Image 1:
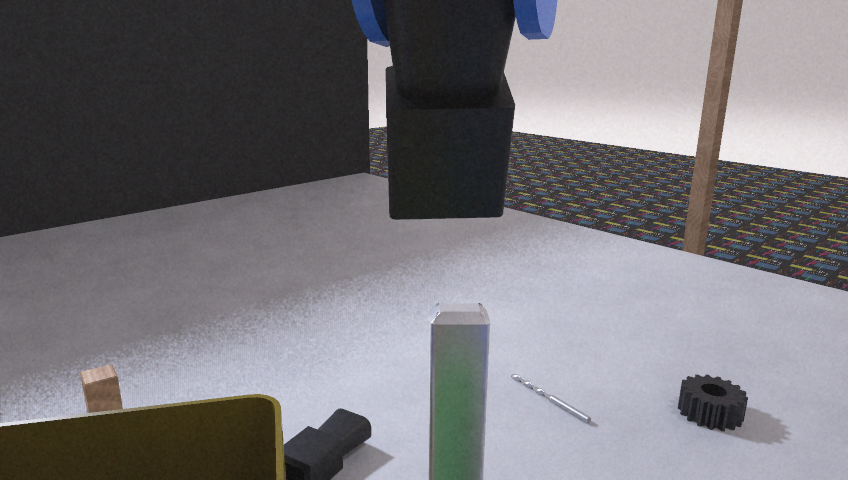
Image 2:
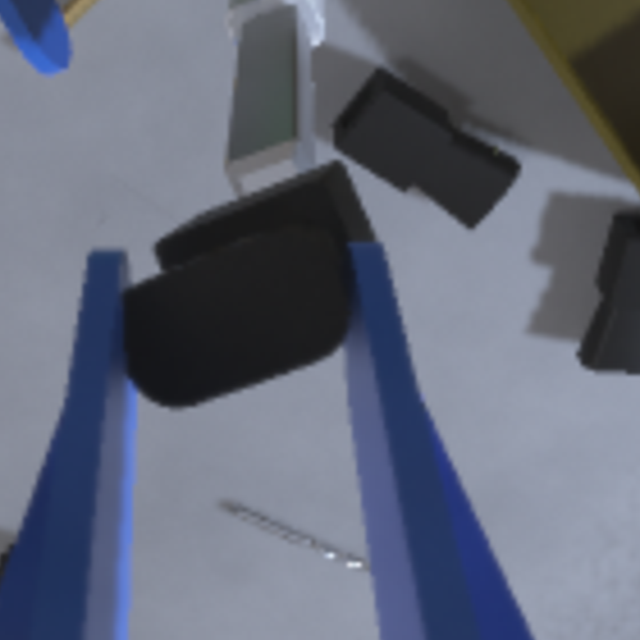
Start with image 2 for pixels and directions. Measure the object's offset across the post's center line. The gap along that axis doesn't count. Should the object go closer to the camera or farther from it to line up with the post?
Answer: Farther
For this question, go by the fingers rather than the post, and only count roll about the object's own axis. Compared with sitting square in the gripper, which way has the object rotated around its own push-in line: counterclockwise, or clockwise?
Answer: It has rotated counterclockwise, by 21 degrees.
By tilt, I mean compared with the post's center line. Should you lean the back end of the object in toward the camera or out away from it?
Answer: away
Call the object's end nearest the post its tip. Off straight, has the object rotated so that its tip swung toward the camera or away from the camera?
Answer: Away from the camera
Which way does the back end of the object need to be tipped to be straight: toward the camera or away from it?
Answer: The back end needs to be tipped away from the camera.
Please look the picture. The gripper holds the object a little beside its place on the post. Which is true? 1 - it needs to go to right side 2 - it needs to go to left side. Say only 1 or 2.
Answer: 2
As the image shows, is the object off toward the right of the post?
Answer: Yes
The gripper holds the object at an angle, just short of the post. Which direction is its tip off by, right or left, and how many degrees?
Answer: Right, 8 degrees
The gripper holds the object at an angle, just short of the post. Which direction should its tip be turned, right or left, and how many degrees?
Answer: Left, 8 degrees
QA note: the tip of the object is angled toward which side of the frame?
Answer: Right
